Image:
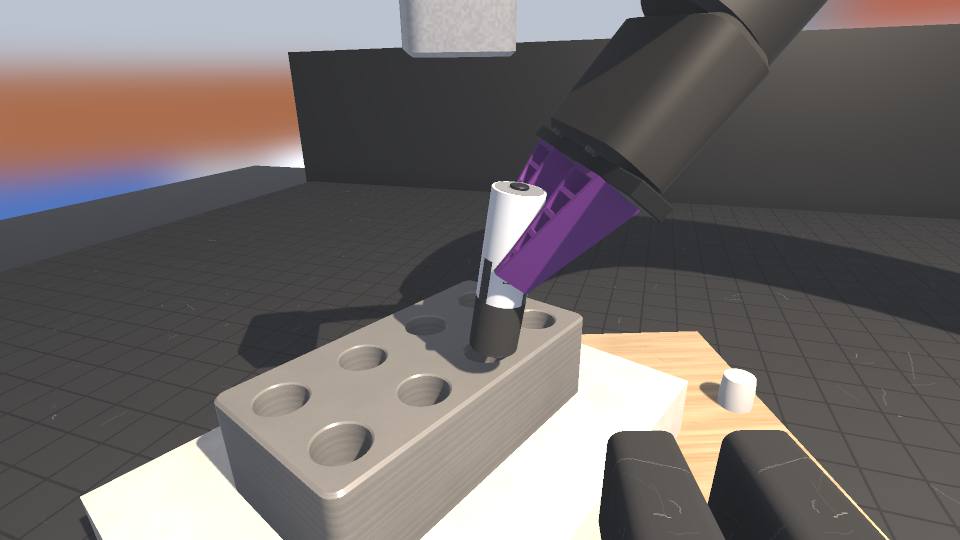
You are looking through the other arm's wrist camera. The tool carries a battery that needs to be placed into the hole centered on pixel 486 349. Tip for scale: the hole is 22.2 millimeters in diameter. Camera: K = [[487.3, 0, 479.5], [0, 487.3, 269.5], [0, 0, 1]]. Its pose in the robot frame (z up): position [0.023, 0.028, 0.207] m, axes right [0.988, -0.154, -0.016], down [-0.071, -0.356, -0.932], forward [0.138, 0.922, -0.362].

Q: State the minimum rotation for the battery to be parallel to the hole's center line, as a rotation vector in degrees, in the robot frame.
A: [-4, -8, 0]

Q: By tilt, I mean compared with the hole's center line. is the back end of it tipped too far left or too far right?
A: right

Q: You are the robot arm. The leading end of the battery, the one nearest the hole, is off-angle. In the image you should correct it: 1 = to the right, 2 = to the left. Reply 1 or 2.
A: 1

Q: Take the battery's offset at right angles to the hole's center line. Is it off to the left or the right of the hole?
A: right

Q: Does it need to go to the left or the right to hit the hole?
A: left

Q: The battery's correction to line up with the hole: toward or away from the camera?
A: Away

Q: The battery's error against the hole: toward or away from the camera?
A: Toward

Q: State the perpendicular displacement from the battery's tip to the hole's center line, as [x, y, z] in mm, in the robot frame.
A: [0.0, 19.4, 0.0]

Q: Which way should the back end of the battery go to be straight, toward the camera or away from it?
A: Away from the camera, by 3°.

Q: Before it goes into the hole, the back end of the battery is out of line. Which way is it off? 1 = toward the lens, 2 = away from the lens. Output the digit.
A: 1
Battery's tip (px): (493, 344)
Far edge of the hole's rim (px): (486, 338)
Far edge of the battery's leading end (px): (492, 331)
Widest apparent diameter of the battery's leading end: 48 px
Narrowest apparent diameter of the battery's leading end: 26 px
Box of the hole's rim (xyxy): [463, 338, 509, 361]

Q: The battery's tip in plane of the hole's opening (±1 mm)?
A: No
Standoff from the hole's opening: 13.8 mm
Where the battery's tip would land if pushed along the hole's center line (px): (493, 371)
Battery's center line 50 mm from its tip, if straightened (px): (492, 234)
